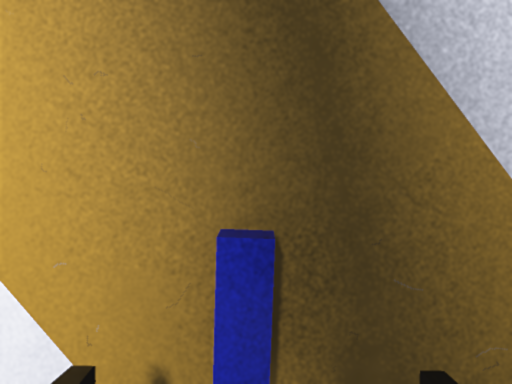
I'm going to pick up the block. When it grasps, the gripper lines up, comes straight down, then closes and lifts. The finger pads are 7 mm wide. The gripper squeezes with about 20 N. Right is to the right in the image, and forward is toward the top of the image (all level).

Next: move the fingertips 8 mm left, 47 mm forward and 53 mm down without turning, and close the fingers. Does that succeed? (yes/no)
no
